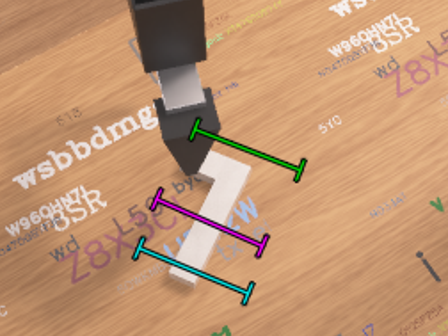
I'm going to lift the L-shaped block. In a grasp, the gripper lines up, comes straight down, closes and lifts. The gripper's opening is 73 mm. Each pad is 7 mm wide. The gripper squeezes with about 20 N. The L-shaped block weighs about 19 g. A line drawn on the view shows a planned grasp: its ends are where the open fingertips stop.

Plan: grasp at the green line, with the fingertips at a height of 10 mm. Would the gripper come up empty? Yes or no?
Yes
